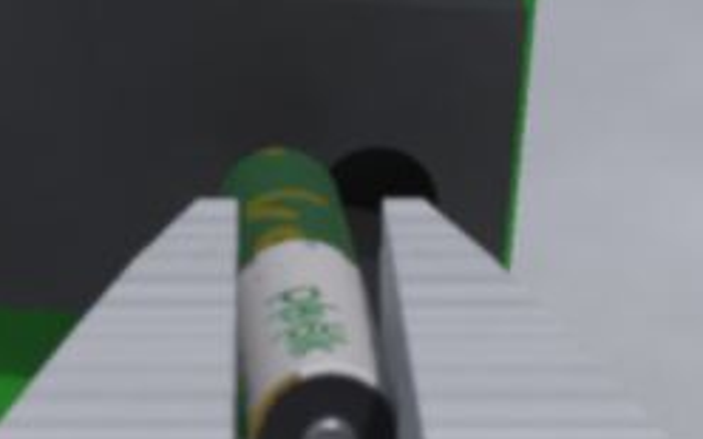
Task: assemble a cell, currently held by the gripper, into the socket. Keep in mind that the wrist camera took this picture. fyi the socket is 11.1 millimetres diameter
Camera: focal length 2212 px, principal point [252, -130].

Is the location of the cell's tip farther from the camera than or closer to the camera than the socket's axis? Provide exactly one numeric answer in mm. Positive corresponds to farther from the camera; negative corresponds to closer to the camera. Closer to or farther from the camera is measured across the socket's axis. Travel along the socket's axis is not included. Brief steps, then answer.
Tip at [277, 204], socket at [376, 203]
Gap along the axis ≈ 8.8 mm
Pushed straight in, it lands at [276, 165]
Its miss has a component of 46.0 px closer to the camera
Scale that way ≈ 10.25 px/mm
Offset = 46.0 / 10.25 = 4.5 mm
Answer: -4.5
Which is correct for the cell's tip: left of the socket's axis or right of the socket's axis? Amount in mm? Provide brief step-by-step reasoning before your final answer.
Tip at [277, 204], socket at [376, 203]
Gap along the axis ≈ 8.8 mm
Pushed straight in, it lands at [276, 165]
Its miss has a component of 97.0 px left
Scale that way ≈ 11.05 px/mm
Offset = 97.0 / 11.05 = 8.8 mm
Answer: Left, 8.8 mm
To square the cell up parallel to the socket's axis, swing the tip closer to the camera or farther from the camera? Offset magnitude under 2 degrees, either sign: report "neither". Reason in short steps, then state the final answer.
If it were straight, the cell would be seen about 24° from end-on
It's seen about 21° from end-on
Its back end leans 24 - 21 = 3° closer to the camera, so its tip points farther from the camera
Answer: Closer
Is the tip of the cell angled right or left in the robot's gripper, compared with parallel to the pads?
Left
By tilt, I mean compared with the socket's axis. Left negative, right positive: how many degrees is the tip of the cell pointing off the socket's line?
-4°
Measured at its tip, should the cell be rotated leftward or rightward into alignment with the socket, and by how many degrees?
Rightward, 4°
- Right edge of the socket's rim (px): [437, 199]
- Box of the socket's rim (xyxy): [316, 147, 437, 259]
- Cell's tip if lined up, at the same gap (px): [382, 244]
